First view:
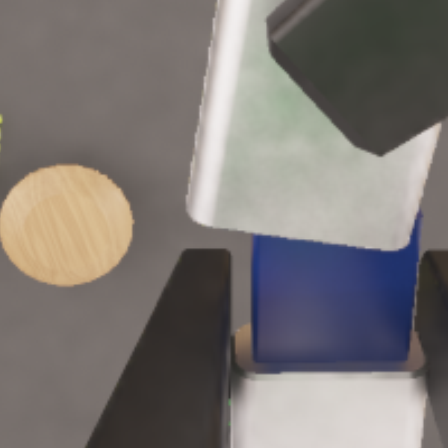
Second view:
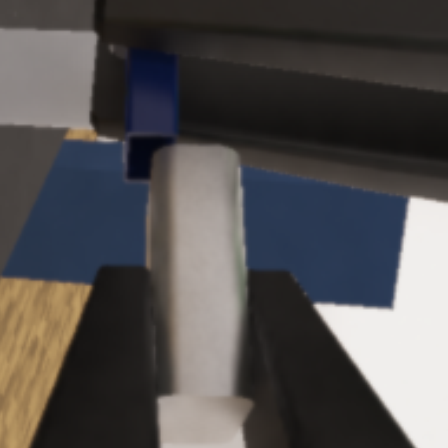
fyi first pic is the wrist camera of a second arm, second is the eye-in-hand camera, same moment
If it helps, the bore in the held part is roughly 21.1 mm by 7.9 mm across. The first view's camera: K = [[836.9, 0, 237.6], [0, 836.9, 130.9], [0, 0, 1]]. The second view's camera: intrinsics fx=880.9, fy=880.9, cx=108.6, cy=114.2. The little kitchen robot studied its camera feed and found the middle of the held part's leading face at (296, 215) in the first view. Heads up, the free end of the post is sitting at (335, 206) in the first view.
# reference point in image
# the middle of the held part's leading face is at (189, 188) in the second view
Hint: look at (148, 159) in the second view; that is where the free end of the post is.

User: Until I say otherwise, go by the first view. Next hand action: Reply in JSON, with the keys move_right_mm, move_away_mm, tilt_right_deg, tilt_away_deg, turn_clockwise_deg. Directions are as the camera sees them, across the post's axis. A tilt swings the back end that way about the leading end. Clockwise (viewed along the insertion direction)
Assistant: {"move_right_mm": 4.4, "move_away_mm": 6.3, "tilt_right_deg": -9, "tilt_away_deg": -1, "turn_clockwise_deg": 0}
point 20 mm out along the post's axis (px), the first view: (343, 41)
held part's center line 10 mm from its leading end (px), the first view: (314, 132)
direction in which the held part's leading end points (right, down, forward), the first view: [-0.16, 0.91, 0.39]
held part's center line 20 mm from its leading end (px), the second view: (193, 335)
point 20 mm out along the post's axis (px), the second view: (146, 316)
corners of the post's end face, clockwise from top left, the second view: (126, 131), (178, 133), (167, 184), (123, 182)
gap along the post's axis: 2.0 mm
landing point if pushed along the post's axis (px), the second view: (189, 173)
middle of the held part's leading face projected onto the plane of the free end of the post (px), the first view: (295, 231)
